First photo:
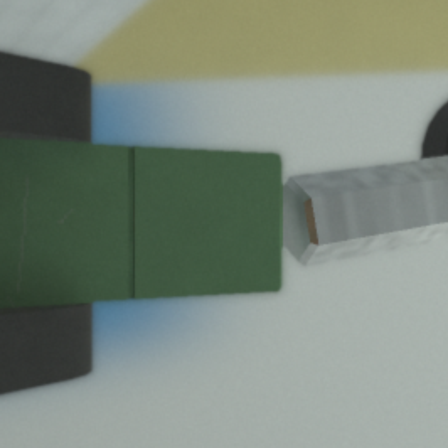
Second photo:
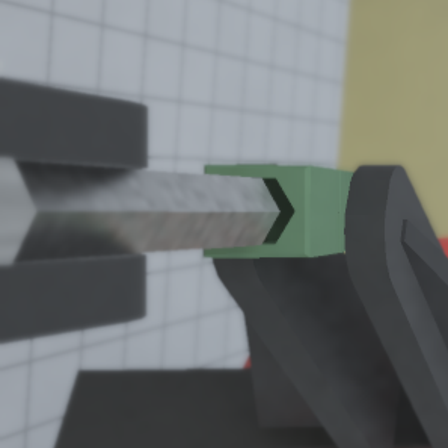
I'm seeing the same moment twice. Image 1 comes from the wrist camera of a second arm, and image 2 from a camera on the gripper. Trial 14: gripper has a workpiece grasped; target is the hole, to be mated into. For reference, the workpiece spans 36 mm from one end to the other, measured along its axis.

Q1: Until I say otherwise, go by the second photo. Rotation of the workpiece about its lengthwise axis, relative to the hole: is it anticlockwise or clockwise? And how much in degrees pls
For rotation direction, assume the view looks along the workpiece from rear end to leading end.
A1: 0.0 degrees

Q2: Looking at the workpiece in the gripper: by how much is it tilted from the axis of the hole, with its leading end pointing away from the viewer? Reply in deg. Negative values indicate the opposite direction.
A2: -9.0

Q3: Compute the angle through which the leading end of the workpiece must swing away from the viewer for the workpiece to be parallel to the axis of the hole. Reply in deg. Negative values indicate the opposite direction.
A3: +9.0
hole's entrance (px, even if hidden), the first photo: [259, 222]
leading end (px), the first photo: [291, 222]
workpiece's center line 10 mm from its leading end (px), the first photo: [406, 204]
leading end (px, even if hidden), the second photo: [245, 211]
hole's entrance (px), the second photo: [255, 211]
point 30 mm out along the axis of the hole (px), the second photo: [68, 211]
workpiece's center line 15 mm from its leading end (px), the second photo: [137, 211]
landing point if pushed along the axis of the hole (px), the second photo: [255, 211]
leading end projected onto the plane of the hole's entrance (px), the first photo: [259, 222]
